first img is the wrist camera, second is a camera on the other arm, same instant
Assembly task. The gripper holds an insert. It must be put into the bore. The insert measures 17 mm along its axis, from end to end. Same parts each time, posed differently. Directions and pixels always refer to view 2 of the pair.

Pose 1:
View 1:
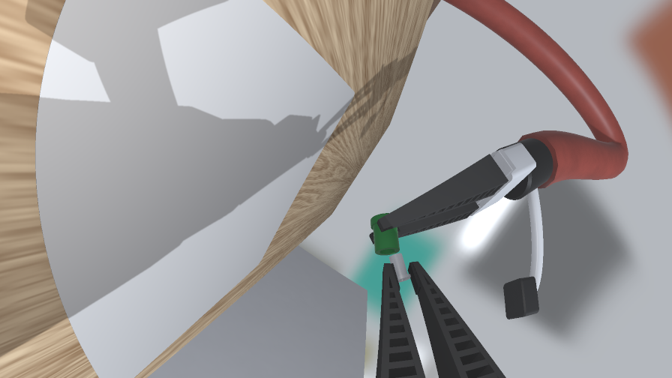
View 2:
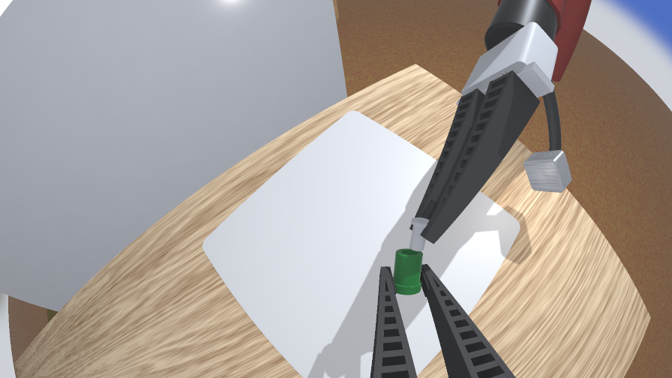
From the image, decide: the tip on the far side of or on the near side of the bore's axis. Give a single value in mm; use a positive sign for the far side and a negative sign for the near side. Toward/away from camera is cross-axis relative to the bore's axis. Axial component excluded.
-3.2
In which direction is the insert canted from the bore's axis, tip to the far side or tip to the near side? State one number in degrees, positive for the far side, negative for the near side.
8
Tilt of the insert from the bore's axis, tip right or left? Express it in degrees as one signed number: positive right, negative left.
-6
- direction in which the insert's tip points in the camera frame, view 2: [-0.08, 0.97, 0.21]

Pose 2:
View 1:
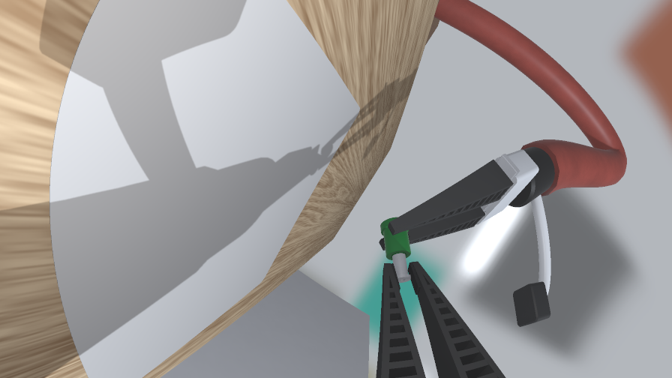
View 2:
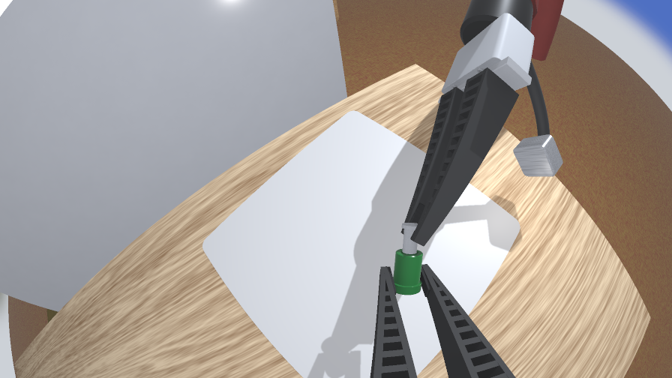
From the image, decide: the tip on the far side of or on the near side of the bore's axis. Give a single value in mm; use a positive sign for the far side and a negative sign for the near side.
0.0
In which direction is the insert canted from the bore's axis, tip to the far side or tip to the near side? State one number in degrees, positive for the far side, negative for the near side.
0
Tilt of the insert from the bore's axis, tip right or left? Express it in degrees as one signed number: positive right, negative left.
0
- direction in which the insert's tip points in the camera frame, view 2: [-0.03, 1.00, 0.05]

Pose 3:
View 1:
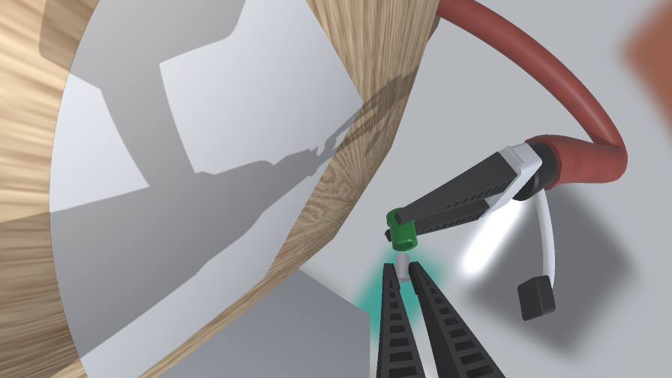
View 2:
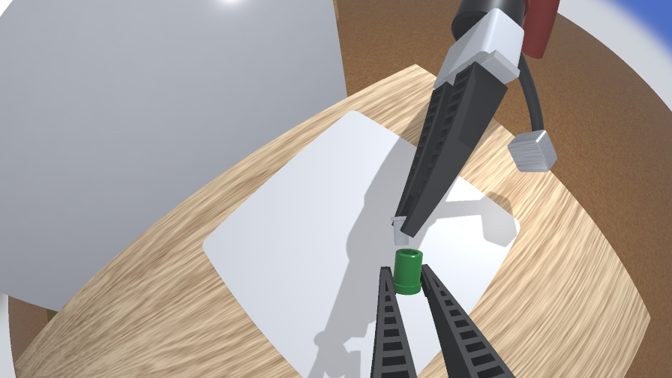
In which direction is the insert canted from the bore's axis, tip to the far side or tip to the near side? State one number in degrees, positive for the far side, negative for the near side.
-7
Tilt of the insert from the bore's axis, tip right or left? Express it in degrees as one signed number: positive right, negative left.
7
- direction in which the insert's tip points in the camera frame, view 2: [0.05, 0.99, -0.11]
